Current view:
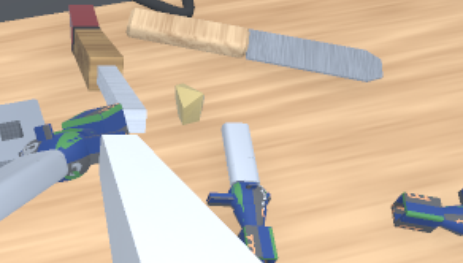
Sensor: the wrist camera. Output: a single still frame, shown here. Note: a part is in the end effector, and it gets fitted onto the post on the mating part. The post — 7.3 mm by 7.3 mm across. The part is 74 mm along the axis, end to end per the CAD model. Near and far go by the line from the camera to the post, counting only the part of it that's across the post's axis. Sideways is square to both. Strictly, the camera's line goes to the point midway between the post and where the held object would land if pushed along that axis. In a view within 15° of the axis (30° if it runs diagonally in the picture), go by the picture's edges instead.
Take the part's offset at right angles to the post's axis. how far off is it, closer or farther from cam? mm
closer, 6.2 mm

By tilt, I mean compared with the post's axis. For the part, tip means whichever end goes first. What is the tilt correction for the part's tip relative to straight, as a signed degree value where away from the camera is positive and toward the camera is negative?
-17°

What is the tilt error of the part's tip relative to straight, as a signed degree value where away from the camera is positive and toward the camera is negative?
+17°

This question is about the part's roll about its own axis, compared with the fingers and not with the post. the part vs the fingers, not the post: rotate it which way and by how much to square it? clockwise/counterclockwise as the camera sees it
clockwise, 19°

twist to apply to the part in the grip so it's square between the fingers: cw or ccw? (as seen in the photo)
cw

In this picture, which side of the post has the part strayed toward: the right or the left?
It has strayed toward the left.

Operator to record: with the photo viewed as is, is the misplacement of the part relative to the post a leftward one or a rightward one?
Leftward

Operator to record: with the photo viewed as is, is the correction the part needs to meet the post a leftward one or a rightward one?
Rightward

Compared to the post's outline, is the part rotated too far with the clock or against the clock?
against

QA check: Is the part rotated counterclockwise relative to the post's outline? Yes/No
Yes

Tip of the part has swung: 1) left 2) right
2

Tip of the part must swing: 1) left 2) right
1

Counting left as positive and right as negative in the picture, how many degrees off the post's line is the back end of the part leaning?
24°
